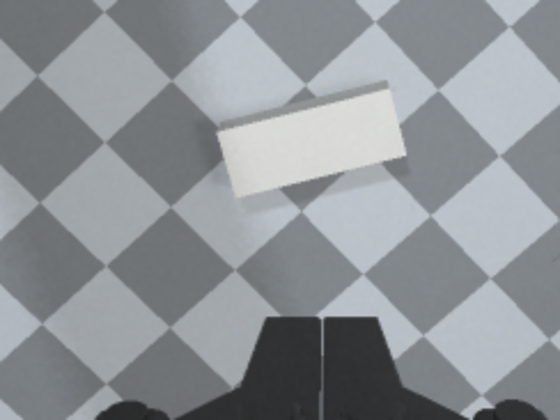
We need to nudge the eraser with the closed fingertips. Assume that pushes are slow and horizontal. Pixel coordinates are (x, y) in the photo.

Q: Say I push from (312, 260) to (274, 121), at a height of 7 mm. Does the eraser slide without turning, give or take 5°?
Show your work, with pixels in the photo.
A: In the photo, it goes mostly up.
The center of mass is at (312, 138).
The push's line passes left of the center of mass.
Pushing up, left of the center of mass, turns it clockwise.
Answer: No
